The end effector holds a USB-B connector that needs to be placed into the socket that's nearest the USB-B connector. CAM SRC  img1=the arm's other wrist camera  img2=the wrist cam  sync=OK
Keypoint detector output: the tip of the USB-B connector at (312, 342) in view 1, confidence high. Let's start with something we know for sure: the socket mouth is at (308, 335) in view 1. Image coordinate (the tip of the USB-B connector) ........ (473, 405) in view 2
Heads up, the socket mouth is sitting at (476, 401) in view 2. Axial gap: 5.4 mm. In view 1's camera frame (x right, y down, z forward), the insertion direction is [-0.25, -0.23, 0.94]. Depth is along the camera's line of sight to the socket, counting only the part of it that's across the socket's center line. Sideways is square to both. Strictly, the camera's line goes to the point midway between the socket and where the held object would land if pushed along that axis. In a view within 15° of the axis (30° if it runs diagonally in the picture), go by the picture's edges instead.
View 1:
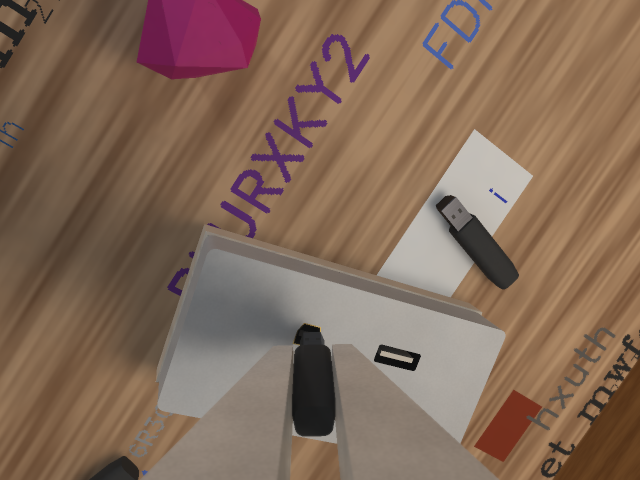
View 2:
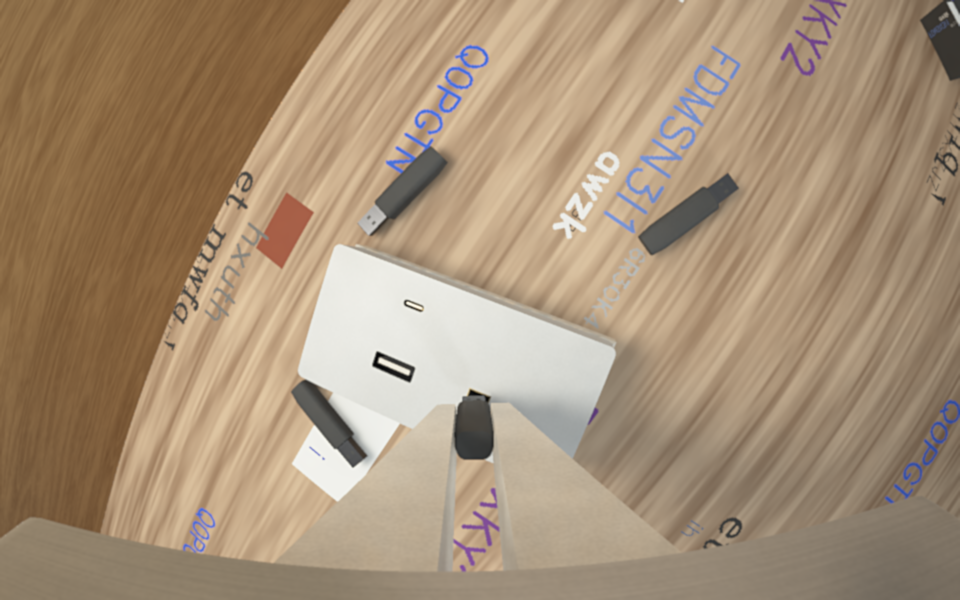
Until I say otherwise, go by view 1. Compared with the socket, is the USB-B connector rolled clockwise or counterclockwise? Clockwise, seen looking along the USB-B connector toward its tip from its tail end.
Counterclockwise

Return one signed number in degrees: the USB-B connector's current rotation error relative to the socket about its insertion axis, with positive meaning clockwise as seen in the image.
-21

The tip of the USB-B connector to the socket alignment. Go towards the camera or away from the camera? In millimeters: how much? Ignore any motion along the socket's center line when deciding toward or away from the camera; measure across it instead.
0 mm

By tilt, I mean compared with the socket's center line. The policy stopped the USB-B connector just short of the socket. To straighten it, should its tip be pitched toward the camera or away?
Its tip should be pitched toward the camera.

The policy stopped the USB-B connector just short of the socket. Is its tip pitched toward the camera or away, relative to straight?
Its tip is pitched away from the camera.

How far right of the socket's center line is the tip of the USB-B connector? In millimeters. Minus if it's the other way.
0

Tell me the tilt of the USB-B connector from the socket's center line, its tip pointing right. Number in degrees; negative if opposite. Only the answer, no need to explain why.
11

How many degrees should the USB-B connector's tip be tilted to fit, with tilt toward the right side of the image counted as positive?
-11°
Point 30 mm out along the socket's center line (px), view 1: (331, 377)
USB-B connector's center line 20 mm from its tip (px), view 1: (312, 370)
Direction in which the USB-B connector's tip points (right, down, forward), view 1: [-0.03, -0.24, 0.97]
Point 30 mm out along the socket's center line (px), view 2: (457, 423)
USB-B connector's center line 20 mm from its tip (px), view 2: (473, 420)
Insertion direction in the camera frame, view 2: [0.19, -0.05, 0.98]
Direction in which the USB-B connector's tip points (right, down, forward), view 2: [-0.03, -0.05, 1.00]
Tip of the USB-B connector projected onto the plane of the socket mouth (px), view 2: (476, 402)
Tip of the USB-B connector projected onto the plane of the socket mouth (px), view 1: (308, 335)
